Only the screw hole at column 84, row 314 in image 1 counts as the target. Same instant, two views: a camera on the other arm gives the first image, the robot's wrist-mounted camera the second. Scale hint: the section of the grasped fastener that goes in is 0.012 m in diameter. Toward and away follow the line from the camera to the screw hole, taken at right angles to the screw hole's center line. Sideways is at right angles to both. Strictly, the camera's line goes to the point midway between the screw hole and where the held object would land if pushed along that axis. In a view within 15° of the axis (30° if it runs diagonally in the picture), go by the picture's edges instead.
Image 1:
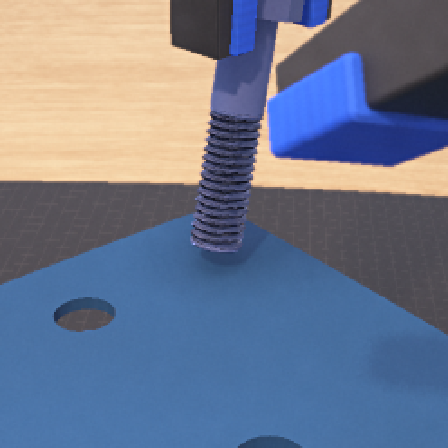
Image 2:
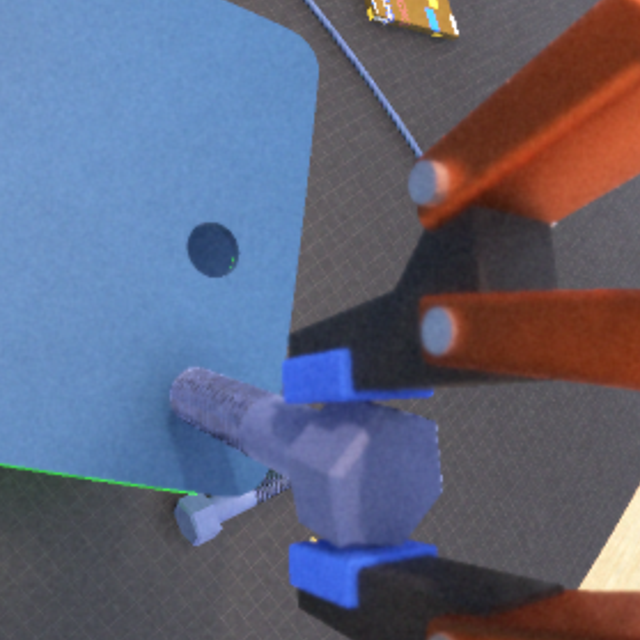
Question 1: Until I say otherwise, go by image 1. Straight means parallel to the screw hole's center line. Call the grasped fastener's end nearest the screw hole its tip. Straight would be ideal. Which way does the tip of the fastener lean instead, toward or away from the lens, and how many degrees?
Toward the lens, 10°
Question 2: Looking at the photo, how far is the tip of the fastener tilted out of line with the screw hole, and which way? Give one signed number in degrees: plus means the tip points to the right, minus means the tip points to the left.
-9°
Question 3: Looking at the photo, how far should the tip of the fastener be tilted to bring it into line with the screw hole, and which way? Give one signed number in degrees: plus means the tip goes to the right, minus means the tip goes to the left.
9°
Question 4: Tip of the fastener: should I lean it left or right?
Right.
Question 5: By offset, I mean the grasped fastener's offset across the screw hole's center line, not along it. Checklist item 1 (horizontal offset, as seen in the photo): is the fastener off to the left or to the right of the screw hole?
Right
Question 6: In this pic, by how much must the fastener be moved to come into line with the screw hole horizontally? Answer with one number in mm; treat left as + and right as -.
+28.9 mm
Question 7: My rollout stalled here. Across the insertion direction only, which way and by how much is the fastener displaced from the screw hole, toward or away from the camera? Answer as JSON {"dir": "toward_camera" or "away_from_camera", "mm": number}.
{"dir": "away_from_camera", "mm": 17.8}
